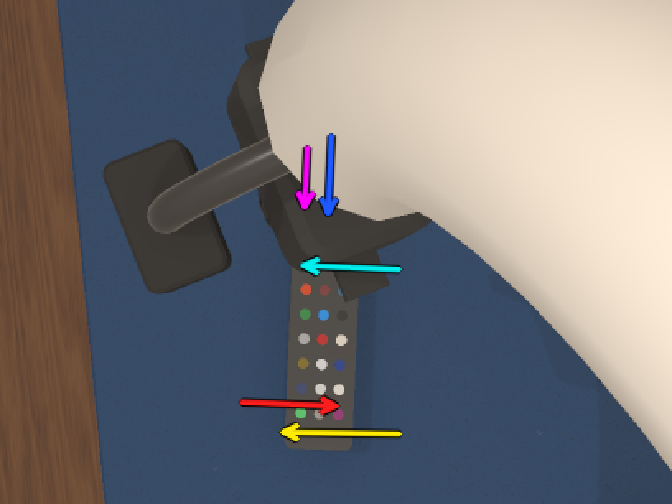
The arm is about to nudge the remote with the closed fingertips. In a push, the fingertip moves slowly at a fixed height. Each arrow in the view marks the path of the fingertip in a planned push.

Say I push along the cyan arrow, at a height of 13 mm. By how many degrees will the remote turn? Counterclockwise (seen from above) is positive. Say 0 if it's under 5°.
27
